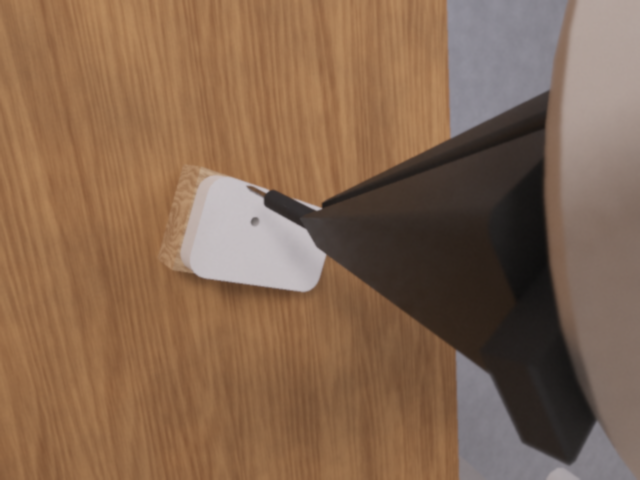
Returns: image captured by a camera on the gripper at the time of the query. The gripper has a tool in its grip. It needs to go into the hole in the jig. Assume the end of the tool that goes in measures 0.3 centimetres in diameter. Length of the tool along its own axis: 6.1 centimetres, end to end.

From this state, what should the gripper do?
Swing the tool's back end 10 degrees up in the image and 11 degrees towards the camera, pivoting on its tip. Move the tool 17 mm down in the image and 19 mm away from the camera. Then guide it straight in.
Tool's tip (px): (246, 185)
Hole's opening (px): (255, 221)
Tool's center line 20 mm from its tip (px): (271, 199)
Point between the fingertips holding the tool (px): (319, 223)
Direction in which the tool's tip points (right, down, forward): [-0.69, -0.39, 0.61]
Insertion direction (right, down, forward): [-0.62, -0.19, 0.76]
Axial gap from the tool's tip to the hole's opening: 16 mm
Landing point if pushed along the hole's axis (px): (231, 183)
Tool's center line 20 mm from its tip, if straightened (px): (267, 189)
